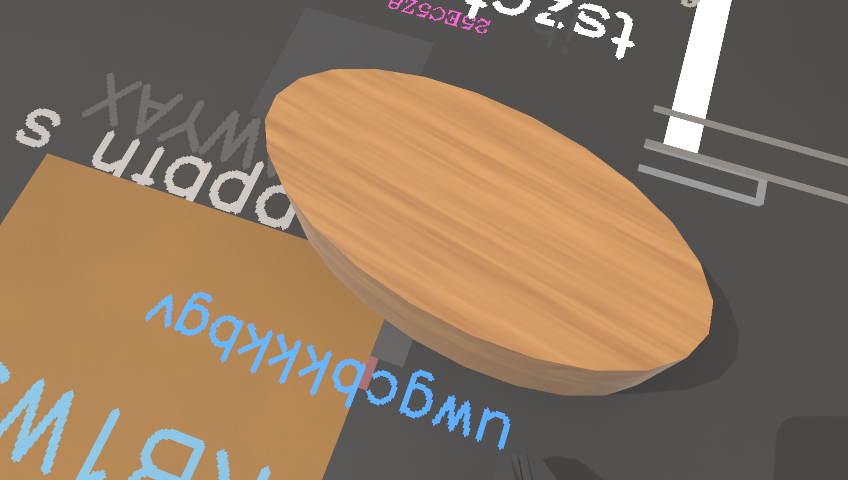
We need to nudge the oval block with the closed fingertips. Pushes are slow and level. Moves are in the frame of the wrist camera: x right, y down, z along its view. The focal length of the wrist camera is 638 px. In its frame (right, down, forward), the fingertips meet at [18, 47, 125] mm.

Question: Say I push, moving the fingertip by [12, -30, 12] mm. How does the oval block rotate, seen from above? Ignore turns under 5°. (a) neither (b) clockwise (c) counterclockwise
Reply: c
